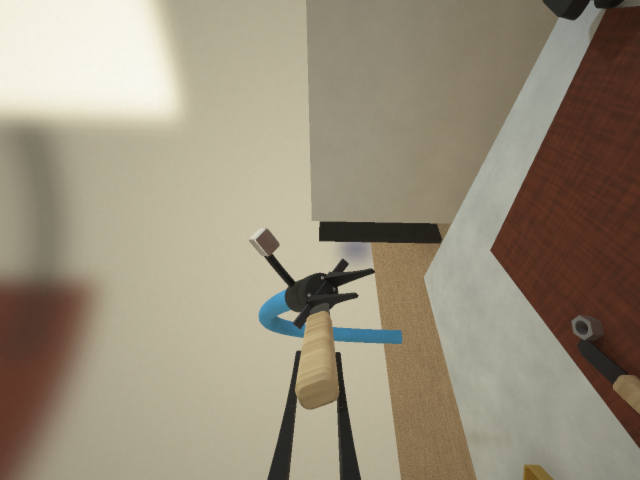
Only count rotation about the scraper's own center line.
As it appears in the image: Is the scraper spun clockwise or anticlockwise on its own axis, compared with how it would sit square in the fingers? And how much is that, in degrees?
Anticlockwise, 23°

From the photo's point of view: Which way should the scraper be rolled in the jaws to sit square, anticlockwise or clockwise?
Clockwise

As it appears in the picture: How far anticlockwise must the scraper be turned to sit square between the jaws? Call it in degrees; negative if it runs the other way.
-23
